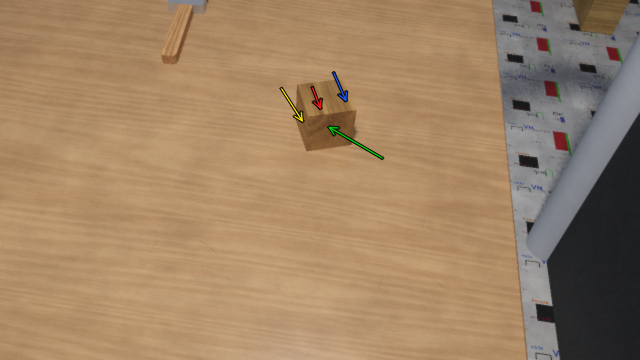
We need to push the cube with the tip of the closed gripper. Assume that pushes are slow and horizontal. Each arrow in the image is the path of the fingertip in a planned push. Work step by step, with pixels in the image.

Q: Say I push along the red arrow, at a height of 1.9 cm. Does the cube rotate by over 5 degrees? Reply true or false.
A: Center of mass: [324, 115]
Path: [312, 87] to [320, 107]
The line of the push goes through the center of mass.
That leaves almost no lever to turn it.
Answer: false
